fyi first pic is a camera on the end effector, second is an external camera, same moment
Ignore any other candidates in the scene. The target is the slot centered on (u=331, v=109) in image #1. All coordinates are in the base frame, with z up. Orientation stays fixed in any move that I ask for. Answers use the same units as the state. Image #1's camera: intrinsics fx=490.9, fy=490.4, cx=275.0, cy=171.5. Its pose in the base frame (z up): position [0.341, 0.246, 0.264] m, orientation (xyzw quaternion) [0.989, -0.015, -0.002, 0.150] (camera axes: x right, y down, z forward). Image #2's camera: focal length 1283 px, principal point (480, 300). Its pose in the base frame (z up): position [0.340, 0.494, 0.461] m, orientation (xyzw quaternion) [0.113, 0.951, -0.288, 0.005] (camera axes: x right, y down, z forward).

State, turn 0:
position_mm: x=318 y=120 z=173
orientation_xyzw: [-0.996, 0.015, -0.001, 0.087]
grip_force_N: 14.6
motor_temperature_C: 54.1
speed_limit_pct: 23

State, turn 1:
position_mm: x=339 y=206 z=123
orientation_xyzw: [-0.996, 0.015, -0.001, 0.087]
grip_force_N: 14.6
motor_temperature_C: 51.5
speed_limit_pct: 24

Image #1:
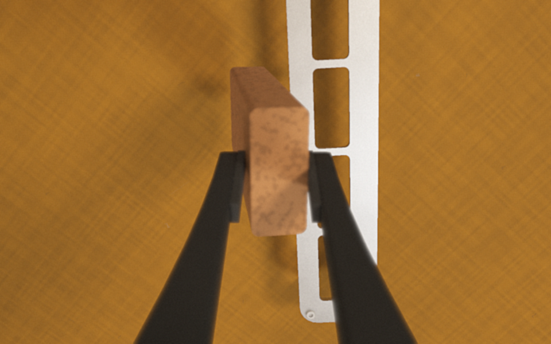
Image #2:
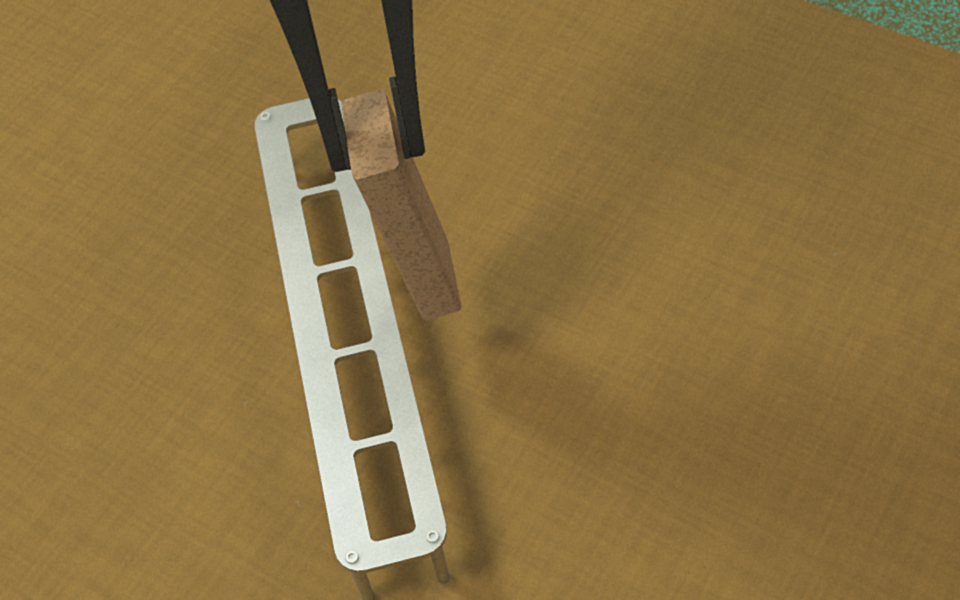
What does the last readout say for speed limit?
24%
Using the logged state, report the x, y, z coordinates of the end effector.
x=339 y=206 z=123
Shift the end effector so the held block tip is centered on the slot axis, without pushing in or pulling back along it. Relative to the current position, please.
x=38 y=-3 z=0
